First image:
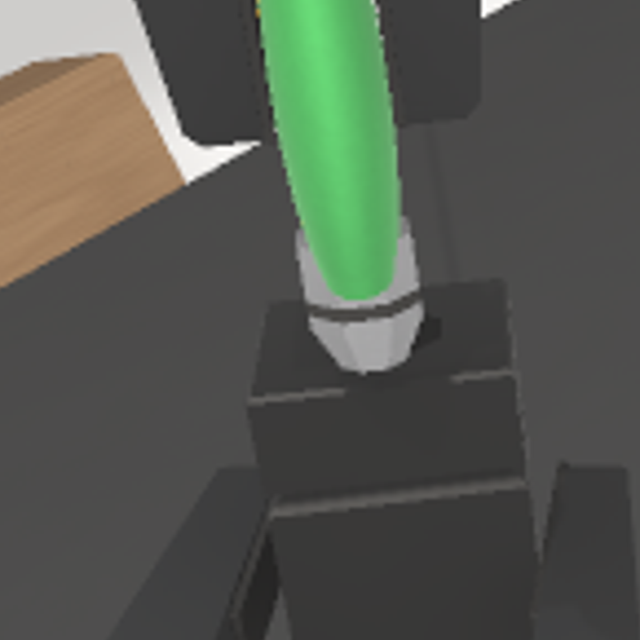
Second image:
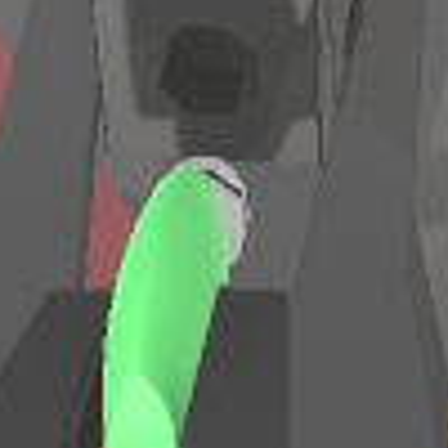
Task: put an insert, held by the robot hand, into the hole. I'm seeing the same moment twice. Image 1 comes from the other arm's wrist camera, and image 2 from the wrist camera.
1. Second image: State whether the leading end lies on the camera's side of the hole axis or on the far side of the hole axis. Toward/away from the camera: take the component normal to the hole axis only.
far side
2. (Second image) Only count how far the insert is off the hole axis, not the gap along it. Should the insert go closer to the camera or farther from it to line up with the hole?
Closer
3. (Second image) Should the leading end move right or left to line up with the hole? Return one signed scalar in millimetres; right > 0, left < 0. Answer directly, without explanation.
-3
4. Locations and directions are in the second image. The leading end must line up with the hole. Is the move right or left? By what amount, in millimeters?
3 mm left
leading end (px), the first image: (374, 358)
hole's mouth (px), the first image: (383, 334)
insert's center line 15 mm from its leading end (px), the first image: (344, 176)
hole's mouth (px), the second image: (208, 71)
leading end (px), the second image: (208, 177)
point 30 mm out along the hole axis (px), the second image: (150, 269)
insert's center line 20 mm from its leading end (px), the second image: (172, 308)
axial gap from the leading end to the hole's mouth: 2 mm
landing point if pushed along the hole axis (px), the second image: (212, 163)
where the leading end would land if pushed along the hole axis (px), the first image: (378, 385)
